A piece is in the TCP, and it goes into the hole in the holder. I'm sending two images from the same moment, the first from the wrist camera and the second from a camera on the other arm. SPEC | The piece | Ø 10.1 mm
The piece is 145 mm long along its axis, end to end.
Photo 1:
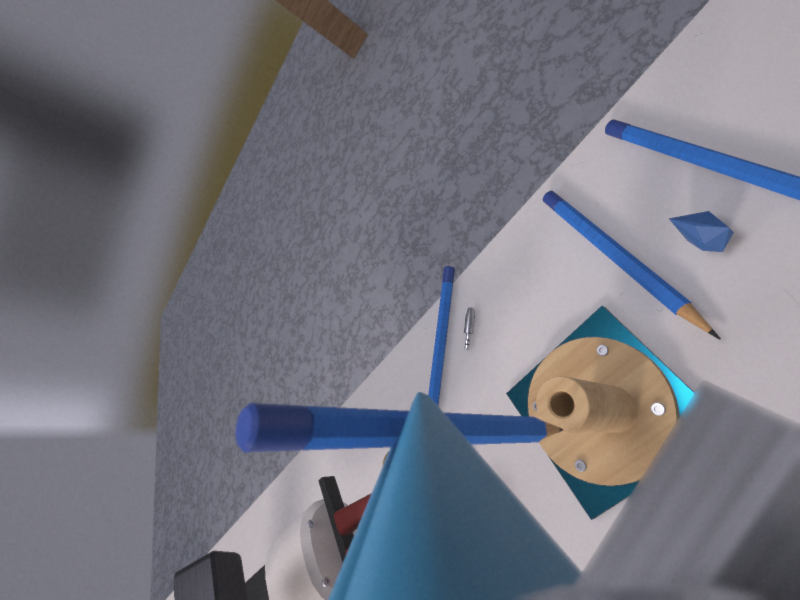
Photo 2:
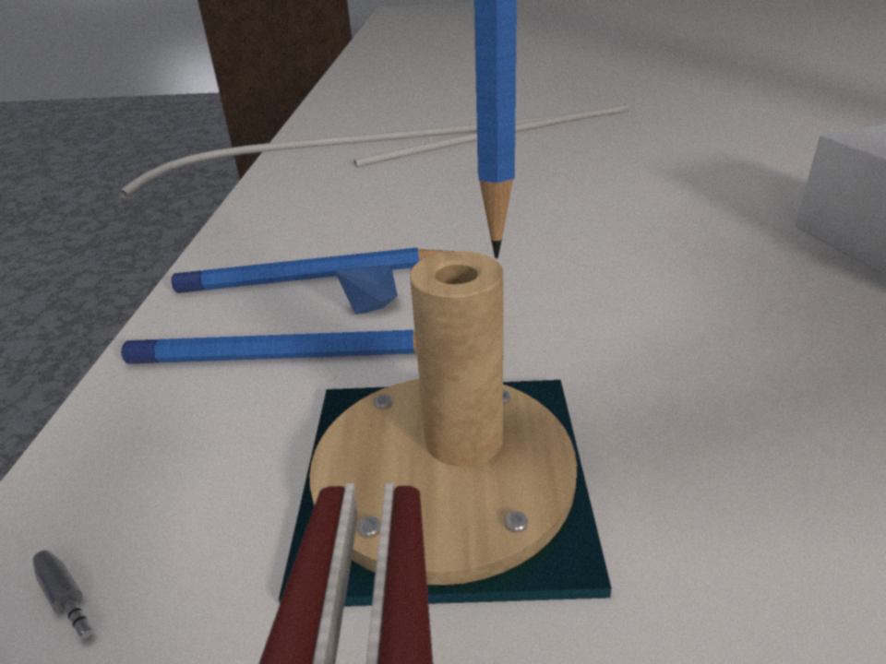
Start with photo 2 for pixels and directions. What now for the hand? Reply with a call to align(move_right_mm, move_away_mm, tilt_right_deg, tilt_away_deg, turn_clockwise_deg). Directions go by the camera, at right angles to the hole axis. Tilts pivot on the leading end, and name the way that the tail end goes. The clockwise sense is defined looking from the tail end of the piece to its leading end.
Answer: align(-11.0, 4.3, 0, 0, 0)
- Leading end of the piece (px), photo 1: [562, 429]
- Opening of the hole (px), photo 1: [561, 403]
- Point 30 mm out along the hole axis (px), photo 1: [527, 400]
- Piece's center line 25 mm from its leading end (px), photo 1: [533, 429]
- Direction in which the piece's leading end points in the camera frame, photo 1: [0.73, 0.21, 0.65]
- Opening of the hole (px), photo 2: [456, 271]
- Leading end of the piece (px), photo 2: [496, 257]
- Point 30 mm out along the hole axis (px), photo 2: [451, 167]
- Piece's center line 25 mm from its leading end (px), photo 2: [496, 166]
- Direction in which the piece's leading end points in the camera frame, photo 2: [0.05, 0.83, 0.56]
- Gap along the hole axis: 6.3 mm
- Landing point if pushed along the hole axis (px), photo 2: [496, 278]
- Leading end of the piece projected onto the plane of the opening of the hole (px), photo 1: [568, 429]
